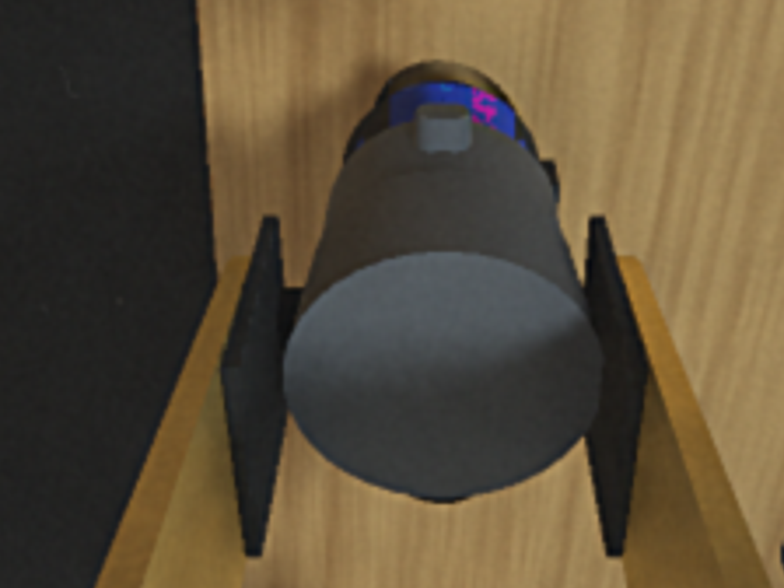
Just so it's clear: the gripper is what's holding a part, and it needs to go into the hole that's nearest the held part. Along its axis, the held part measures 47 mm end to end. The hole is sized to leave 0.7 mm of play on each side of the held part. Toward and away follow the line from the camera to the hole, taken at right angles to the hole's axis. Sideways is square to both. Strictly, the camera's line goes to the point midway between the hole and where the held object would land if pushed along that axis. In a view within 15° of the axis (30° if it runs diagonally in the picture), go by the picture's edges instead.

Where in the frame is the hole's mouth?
[446, 132]
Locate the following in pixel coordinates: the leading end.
[440, 144]
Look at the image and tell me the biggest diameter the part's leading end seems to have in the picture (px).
140
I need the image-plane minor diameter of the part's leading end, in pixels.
123
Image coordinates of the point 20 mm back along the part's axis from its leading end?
[441, 224]
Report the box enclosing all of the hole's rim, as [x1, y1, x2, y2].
[372, 60, 522, 199]
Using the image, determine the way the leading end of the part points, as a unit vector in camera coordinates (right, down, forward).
[0.00, -0.47, 0.88]
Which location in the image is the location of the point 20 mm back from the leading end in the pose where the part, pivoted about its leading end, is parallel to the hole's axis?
[396, 219]
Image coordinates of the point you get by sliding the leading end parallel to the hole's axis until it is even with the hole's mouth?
[445, 135]
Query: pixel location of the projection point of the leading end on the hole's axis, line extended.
[440, 141]
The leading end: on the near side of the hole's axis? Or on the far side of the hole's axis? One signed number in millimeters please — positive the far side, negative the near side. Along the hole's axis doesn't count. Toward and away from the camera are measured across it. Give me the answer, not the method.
0.4
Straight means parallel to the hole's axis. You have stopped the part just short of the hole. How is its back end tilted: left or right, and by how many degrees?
Right, 14°
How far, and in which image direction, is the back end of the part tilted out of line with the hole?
14° to the right
